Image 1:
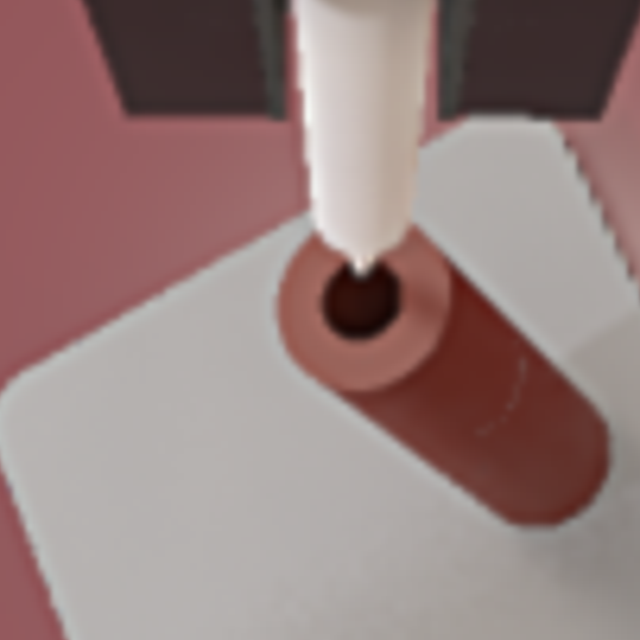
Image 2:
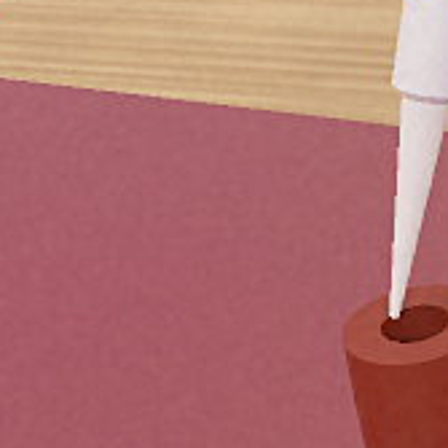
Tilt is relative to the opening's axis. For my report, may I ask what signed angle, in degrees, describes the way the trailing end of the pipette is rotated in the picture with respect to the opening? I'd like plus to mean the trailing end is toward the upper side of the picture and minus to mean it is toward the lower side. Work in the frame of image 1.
-8°
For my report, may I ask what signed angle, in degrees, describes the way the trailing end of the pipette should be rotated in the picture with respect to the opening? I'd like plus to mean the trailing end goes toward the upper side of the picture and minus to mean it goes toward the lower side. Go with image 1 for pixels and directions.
+8°
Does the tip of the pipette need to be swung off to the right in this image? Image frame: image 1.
Yes.
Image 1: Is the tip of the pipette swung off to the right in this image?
No.
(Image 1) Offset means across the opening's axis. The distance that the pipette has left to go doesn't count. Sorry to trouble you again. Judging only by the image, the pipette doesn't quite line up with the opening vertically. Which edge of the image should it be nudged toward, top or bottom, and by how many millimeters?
Bottom, 2.7 mm
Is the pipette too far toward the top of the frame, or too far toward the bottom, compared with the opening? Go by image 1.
Too far toward the top
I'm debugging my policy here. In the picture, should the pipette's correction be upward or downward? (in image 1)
Downward
